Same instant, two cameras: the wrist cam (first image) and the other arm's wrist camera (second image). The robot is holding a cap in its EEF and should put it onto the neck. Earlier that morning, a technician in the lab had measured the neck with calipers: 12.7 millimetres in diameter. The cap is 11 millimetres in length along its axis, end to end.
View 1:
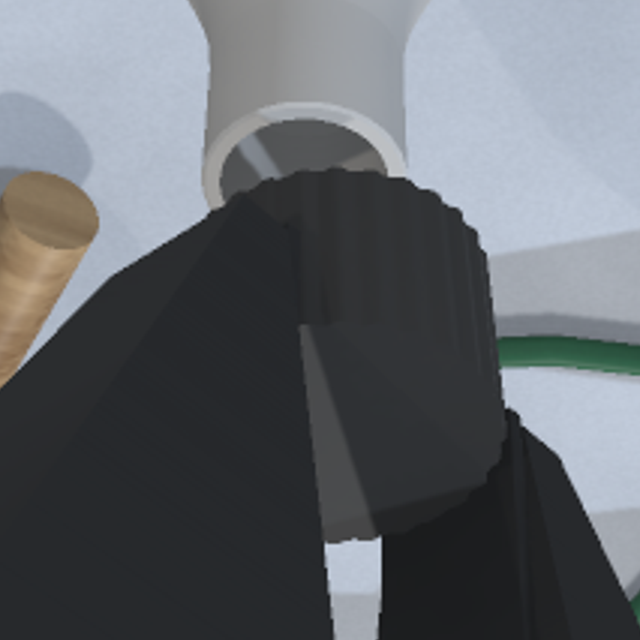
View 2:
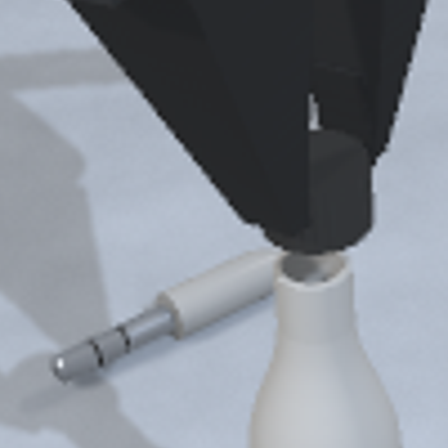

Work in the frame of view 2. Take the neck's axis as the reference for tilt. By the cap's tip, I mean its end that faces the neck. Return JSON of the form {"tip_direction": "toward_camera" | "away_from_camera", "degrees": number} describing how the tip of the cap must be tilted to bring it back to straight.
{"tip_direction": "toward_camera", "degrees": 2}
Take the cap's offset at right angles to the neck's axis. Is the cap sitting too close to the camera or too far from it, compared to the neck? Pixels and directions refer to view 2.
Too close
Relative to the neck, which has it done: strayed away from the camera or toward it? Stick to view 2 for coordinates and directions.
toward
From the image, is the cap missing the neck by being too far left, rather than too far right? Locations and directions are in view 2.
No
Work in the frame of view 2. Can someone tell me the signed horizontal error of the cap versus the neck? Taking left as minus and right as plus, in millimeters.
+1 mm
